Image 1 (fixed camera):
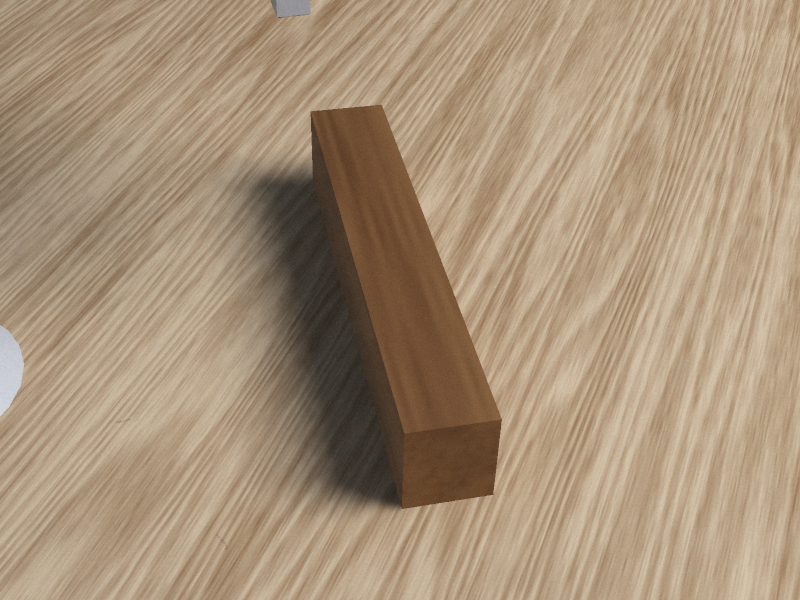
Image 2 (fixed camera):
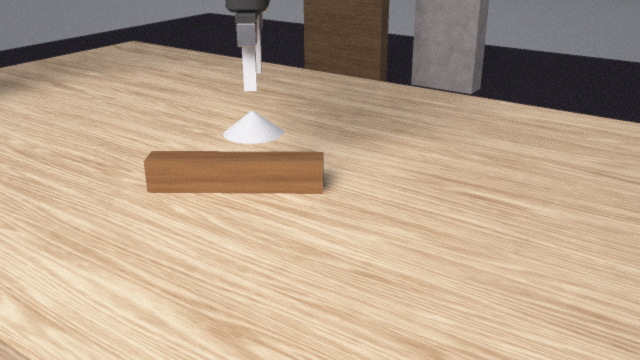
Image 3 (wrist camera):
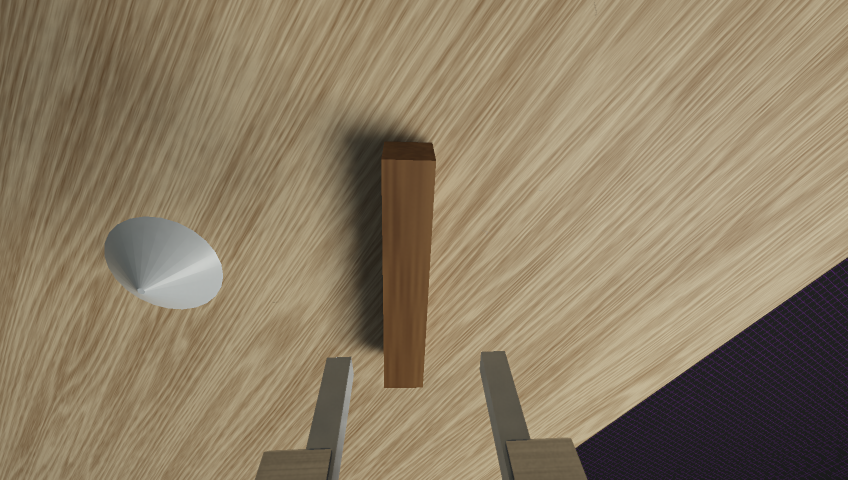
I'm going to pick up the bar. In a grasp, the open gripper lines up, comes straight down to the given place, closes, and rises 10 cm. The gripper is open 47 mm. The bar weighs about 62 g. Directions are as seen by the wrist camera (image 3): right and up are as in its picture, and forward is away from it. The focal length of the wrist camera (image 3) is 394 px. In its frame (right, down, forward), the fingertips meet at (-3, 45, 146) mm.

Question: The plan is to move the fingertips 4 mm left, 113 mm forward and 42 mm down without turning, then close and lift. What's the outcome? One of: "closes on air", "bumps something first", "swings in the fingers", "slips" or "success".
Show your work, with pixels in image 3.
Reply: Open fingertips: (378, 374) and (450, 371)
Their height above the table: 18 mm
Way in: clear.
The fingers overlap it by 11 mm from their tips.
Width at the pads: 23 mm
Once gripped, the pads press on it head-on.
Weight: about 62 g
Center of mass: (405, 278), 73 mm horizontally from the middle of where it's gripped
The pads can hold that.
Answer: success
